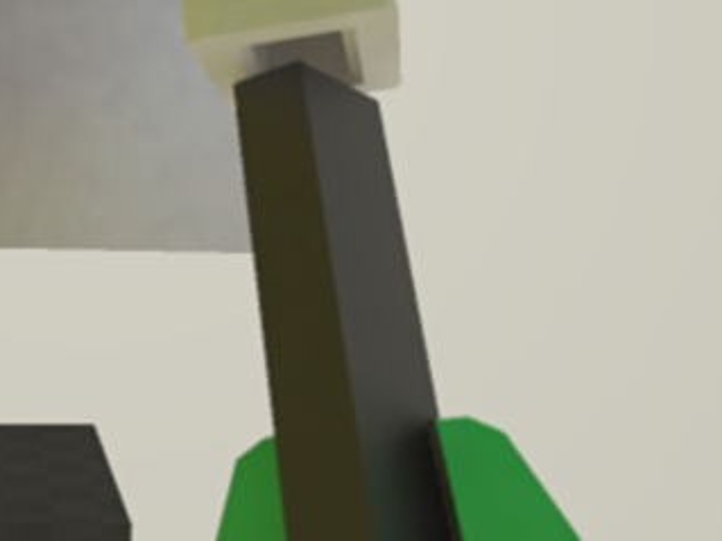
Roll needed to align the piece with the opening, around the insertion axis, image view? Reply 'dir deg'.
cw 25
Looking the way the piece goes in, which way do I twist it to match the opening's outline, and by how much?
Clockwise, 25°
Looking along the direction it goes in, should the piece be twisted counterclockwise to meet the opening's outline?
No.
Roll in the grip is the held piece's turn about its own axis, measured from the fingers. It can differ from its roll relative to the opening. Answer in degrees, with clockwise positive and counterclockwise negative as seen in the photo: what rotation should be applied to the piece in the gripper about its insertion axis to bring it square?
+25°
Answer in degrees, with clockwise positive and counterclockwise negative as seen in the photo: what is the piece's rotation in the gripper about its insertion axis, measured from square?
-25°
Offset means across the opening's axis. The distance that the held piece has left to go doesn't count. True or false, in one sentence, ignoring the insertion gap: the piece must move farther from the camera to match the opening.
False, it must not move farther from the camera.
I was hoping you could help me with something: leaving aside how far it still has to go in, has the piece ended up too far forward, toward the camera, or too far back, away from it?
back
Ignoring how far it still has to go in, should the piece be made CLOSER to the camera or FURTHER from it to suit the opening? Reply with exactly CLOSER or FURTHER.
CLOSER
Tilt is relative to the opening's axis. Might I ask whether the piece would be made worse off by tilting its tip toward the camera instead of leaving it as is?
No
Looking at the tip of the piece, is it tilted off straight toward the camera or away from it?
Away
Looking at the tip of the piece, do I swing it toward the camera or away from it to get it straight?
Toward
